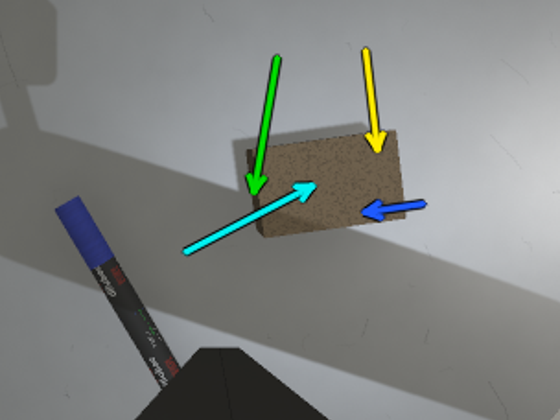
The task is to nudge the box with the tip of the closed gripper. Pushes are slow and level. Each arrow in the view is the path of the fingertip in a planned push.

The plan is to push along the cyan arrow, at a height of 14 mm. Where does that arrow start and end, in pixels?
From (186, 251) to (312, 186)

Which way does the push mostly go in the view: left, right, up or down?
right

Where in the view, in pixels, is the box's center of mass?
(321, 182)

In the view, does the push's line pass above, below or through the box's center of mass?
Through it

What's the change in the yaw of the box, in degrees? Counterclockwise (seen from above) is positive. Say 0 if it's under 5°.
0
